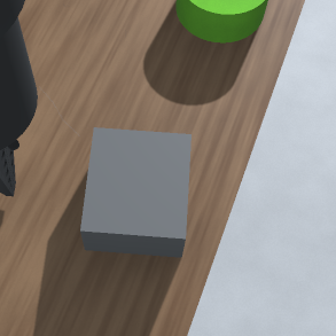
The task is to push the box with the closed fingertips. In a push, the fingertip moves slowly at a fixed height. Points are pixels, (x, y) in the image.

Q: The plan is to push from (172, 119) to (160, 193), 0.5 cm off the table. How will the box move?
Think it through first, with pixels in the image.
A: In the image, it goes mostly down.
The center of mass is at (137, 192). Projected to the push's height, it's at (137, 199).
The push's line passes right of the center of mass.
Pushing down, right of the center of mass, turns it clockwise.
Answer: It slides, and turns clockwise by about 20° (seen from above).
